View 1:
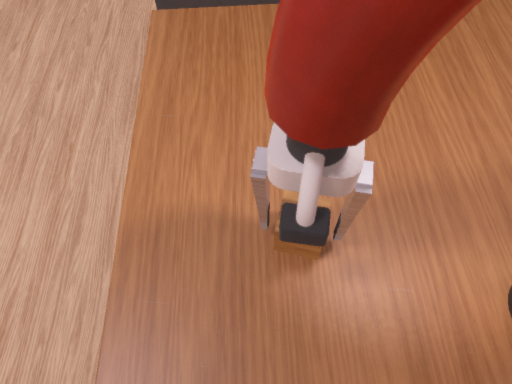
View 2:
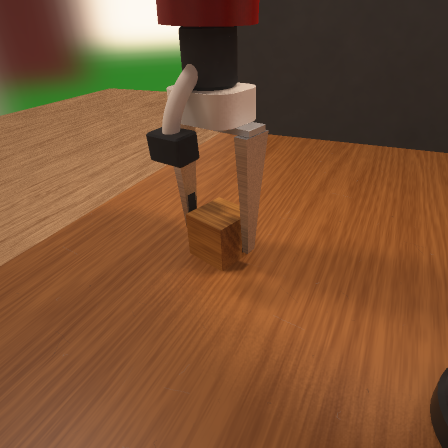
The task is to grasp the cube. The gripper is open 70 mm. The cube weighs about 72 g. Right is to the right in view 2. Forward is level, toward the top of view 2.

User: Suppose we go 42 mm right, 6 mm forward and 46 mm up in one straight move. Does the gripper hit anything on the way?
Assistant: Yes.
